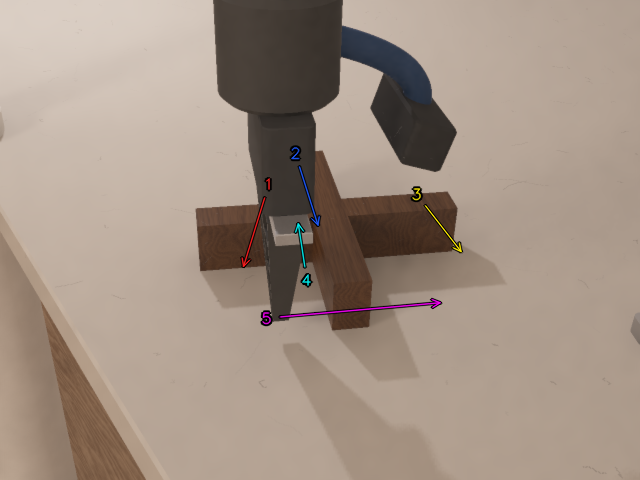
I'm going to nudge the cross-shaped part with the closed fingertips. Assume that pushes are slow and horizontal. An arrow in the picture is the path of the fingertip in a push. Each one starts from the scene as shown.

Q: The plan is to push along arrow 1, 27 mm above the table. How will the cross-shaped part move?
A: It slides, and turns counterclockwise by about 35° (seen from above).

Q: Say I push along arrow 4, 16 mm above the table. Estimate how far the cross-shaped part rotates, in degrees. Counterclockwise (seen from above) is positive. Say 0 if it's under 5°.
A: -16

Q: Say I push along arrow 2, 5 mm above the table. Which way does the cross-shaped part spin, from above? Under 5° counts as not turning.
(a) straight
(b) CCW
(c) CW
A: a
